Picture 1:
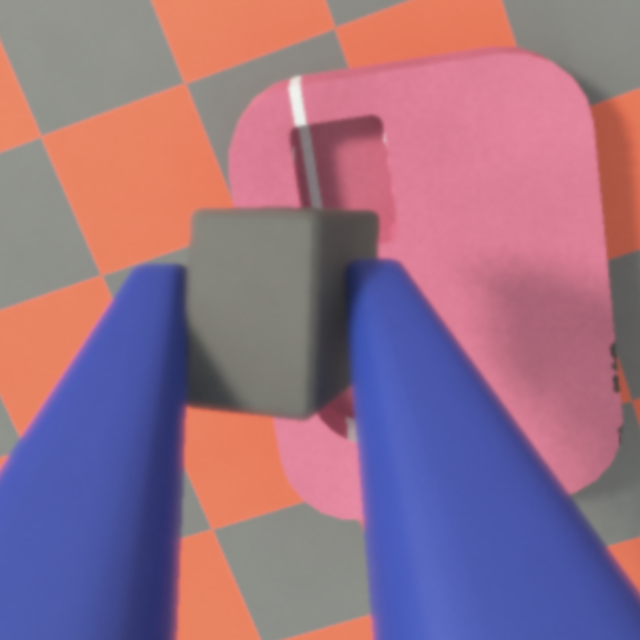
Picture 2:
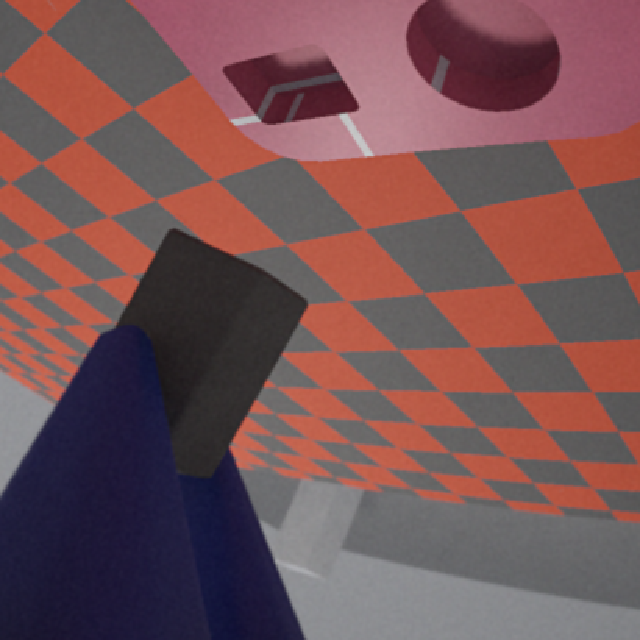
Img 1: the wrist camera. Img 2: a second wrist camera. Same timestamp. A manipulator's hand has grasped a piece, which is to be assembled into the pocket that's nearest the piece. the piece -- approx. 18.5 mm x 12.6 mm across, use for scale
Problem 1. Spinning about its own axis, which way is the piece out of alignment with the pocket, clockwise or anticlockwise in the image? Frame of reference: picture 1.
It's out clockwise.
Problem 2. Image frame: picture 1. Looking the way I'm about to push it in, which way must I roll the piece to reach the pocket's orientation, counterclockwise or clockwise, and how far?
Counterclockwise, 9°.
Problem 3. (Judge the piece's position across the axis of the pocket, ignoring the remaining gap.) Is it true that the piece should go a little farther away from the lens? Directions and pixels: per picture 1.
No
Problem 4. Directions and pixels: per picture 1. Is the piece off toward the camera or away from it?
away
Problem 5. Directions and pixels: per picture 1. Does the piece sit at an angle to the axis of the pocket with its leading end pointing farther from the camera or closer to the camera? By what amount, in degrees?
17 deg farther
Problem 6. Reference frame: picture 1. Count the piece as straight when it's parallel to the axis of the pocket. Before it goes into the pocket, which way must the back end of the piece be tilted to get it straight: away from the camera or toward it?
The back end must be tilted 17° away from the camera.
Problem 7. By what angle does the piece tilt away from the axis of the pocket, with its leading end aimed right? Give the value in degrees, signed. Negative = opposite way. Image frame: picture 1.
14
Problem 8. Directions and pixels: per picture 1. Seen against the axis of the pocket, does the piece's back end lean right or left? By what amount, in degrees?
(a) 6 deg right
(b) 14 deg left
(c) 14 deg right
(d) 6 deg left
b
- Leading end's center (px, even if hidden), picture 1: (325, 287)
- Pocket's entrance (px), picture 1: (344, 184)
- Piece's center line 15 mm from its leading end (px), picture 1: (288, 299)
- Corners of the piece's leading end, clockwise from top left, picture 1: (282, 211), (375, 215), (370, 365), (276, 356)
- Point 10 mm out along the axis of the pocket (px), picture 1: (345, 204)
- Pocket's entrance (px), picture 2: (289, 87)
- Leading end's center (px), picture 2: (239, 263)
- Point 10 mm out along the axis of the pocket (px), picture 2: (267, 133)
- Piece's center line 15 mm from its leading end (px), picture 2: (185, 361)
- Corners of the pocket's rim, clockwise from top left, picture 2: (218, 67), (319, 42), (363, 110), (264, 126)
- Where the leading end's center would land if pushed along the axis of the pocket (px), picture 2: (316, 99)
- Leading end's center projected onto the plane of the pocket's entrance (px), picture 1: (325, 208)
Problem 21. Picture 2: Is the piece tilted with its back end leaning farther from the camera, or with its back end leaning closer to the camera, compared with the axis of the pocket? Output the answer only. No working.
Farther
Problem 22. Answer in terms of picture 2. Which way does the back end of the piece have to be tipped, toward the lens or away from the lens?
Toward the lens
